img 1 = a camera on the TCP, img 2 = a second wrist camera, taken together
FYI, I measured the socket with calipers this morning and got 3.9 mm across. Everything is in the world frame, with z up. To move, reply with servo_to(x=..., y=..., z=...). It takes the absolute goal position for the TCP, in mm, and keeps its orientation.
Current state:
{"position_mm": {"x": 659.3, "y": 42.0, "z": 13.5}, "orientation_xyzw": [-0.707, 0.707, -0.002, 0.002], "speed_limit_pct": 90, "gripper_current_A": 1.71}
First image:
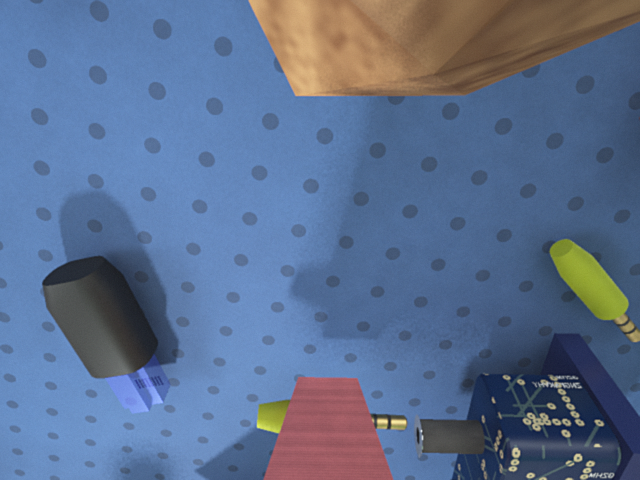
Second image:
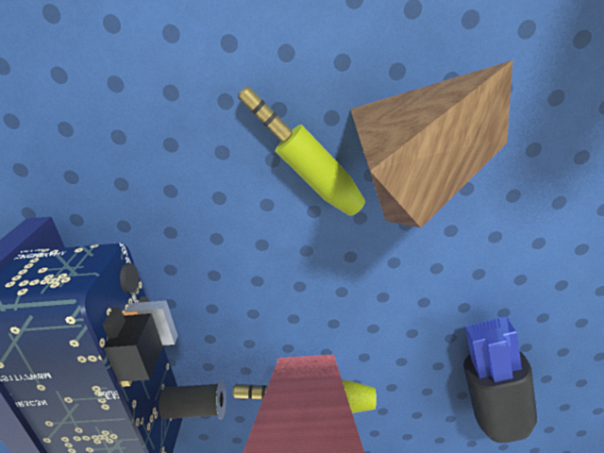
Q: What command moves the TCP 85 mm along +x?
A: servo_to(x=744.3, y=42.0, z=13.5)
